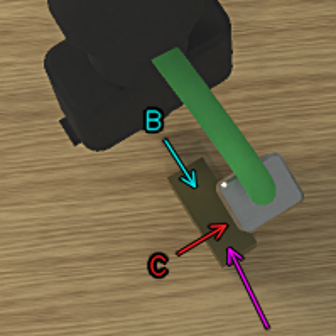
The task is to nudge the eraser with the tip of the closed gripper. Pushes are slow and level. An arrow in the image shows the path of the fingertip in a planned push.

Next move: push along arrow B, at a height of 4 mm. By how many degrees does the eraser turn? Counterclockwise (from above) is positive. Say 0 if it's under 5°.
0
